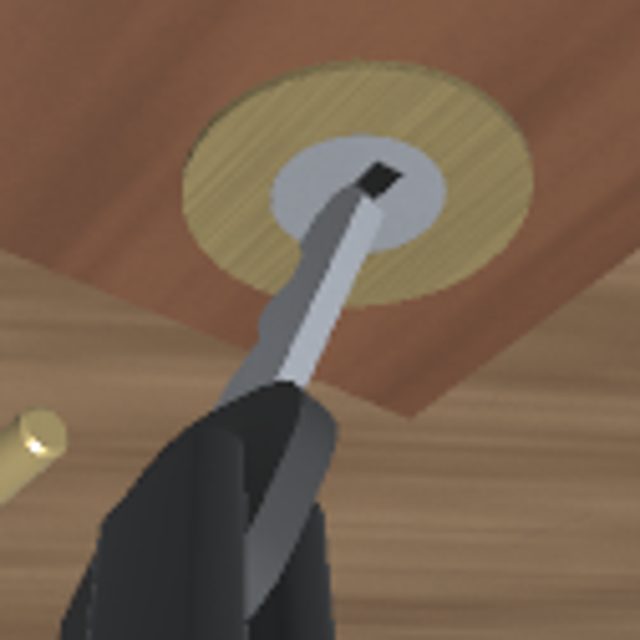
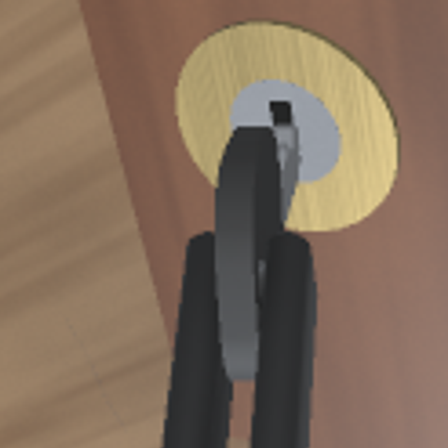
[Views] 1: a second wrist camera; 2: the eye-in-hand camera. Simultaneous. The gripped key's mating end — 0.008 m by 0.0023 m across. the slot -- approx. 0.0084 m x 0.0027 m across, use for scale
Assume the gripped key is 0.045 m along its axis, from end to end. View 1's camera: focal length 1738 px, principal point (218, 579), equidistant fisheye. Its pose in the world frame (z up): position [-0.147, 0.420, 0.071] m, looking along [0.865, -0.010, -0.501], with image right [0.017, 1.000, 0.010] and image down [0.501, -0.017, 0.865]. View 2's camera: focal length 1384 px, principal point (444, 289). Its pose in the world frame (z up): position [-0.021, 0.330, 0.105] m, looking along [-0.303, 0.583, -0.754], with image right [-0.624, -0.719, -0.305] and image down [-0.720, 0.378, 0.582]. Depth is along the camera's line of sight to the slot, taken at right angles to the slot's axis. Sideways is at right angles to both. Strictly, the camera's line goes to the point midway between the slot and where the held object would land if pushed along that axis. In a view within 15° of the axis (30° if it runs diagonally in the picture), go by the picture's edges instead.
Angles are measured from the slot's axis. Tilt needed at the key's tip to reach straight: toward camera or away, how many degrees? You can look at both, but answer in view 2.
Toward, 21°
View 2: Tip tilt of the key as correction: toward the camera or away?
As correction, the tip should be tilted 21° toward the camera.
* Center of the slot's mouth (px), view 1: (358, 196)
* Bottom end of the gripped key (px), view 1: (353, 196)
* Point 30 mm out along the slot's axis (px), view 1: (382, 516)
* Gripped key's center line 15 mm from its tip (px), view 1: (289, 333)
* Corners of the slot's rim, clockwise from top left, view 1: (312, 218), (377, 159), (405, 173), (339, 231)
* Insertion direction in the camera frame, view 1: [-0.01, -0.87, 0.50]
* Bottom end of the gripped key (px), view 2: (289, 139)
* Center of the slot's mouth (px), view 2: (285, 132)
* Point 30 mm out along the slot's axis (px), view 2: (168, 279)
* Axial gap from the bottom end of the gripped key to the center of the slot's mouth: 0.8 mm
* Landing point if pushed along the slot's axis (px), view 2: (291, 135)
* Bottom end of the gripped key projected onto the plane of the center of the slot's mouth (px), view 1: (353, 190)
